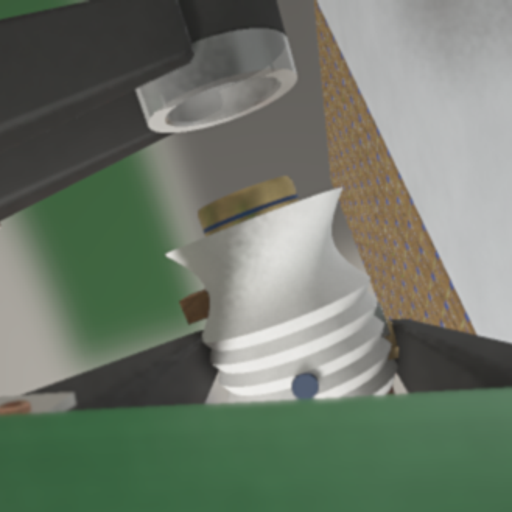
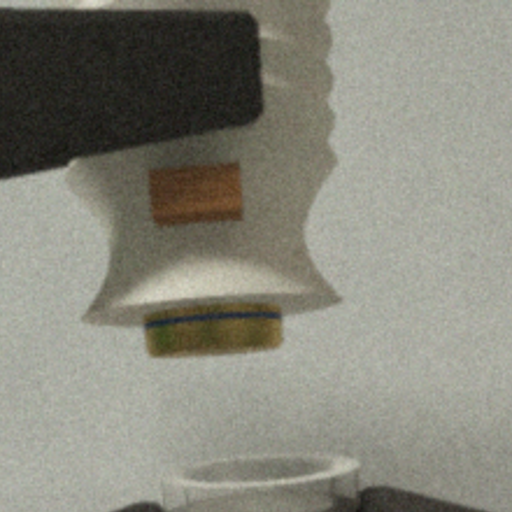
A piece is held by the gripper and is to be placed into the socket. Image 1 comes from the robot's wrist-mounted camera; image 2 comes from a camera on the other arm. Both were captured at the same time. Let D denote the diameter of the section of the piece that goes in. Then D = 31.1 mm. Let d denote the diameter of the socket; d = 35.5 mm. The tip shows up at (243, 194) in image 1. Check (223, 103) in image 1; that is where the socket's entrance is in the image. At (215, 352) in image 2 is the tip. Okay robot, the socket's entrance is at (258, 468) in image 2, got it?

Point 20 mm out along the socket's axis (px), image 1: (244, 170)
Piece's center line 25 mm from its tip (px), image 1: (271, 272)
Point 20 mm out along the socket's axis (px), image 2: (252, 382)
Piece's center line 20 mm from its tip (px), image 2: (208, 259)
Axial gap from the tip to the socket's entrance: 27.2 mm
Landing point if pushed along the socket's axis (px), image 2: (224, 472)
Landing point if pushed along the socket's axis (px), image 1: (213, 99)
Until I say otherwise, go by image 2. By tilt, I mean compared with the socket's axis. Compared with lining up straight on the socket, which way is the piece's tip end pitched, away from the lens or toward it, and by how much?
Toward the lens, 3°
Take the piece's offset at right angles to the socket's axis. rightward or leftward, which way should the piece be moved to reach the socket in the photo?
rightward
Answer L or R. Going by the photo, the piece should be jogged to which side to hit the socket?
R
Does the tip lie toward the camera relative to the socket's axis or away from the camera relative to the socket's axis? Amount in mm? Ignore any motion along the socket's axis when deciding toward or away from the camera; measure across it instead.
1.7 mm toward
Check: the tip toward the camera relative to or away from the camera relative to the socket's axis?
Toward
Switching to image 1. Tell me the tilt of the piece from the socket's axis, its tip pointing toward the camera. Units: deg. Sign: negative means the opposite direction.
0
